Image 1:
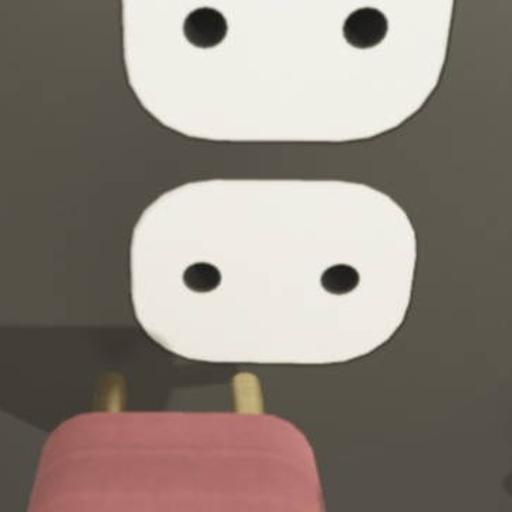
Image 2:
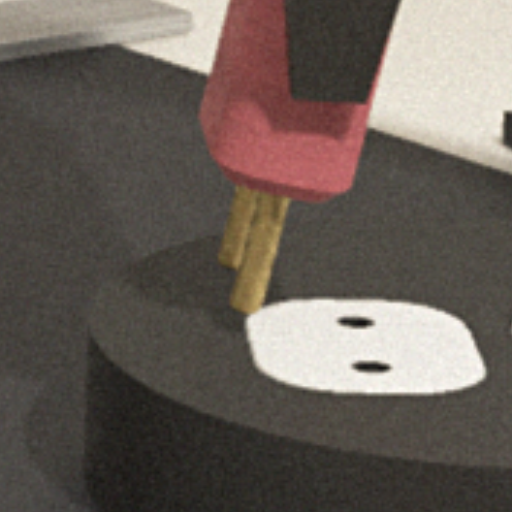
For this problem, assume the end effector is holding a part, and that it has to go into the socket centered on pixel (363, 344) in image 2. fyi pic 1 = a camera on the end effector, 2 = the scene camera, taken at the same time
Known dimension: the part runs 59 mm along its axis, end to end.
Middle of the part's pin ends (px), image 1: (178, 384)
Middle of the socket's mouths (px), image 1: (270, 278)
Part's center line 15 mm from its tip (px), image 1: (177, 454)
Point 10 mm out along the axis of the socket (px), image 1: (277, 328)
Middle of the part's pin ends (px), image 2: (237, 287)
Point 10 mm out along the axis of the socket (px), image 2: (367, 274)
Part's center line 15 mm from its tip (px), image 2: (264, 186)
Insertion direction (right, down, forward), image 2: [-0.03, 0.97, 0.26]
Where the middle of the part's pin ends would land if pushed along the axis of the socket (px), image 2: (236, 312)
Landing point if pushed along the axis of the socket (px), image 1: (178, 366)

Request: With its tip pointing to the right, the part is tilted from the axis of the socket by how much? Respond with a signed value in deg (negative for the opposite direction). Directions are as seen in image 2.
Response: -11.5

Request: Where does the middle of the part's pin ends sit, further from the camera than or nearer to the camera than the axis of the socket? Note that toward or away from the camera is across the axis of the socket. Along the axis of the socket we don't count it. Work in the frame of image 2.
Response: Further

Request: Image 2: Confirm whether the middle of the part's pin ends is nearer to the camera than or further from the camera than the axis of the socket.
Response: Further

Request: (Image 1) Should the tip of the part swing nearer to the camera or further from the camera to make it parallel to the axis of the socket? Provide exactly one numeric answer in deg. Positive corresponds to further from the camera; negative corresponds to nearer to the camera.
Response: -11.5
